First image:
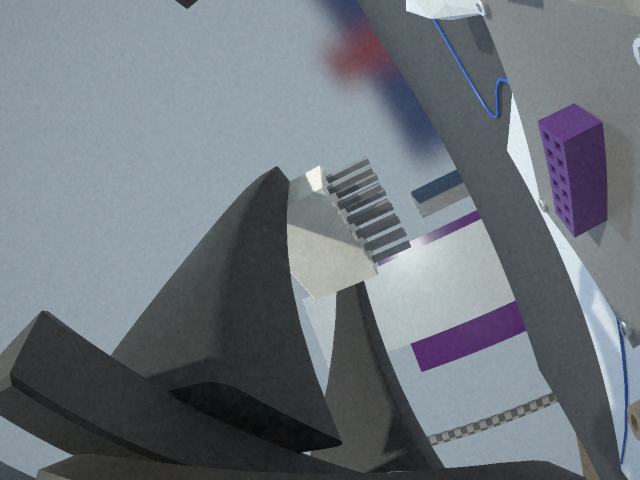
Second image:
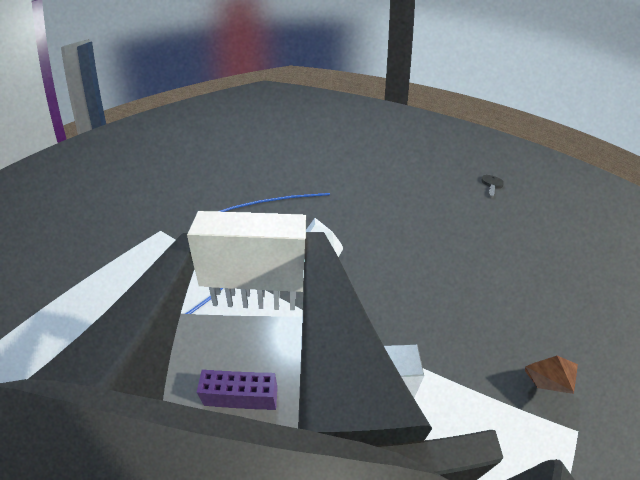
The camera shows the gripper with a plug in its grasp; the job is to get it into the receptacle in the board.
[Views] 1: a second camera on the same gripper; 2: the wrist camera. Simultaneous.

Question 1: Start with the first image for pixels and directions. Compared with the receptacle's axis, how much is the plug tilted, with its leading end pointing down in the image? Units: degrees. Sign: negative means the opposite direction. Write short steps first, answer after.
Leading end at [390, 203]
20 mm back along its center line: [321, 236]
If it were straight, that would be at [323, 236]
The difference has a component of 1.3 px up in the image
At about 3.74 px/mm, that's 1.3 / 3.74 = 0.3 mm
Its tail end leans asin(0.3 / 20) = 1° that way, so its leading end points down in the image
Answer: 1
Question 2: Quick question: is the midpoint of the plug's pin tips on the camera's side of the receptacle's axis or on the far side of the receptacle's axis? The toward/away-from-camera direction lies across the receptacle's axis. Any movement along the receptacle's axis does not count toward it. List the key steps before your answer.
The first image: leading end at [390, 203], receptacle at [559, 182]
The second image: leading end at [254, 301], receptacle at [235, 383]
Let g be the gap along the axis, d the offset away from the first image's camera, and s the offset downward in the first image
s ≈ -13.9 mm
In the first image it looks 39.2 mm out along the axis: 0.94 g + 0.33 d + 0.03 s = 39.2
In the second image it looks 23.7 mm out along the axis: 0.54 g + 0.81 d - 0.23 s = 23.7
Solving: g = 43.4 mm, d = -3.6 mm
Answer: camera's side
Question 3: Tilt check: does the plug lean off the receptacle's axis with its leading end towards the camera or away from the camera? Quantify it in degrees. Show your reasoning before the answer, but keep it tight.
Leading end at [390, 203]
20 mm back along its center line: [321, 236]
If it were straight, that would be at [323, 236]
The difference has a component of 1.8 px towards the camera
At about 1.3 px/mm, that's 1.8 / 1.3 = 1.4 mm
Its tail end leans asin(1.4 / 20) = 4° that way, so its leading end points away from the camera
Answer: 4° away
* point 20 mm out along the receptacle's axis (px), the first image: [494, 214]
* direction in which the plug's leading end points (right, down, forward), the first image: [0.87, -0.40, -0.28]
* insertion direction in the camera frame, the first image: [0.84, -0.41, -0.35]
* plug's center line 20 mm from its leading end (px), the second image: [250, 255]
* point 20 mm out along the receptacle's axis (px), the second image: [226, 355]
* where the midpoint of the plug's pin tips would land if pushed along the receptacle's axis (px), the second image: [267, 371]
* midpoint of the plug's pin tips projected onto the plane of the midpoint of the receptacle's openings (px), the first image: [539, 130]
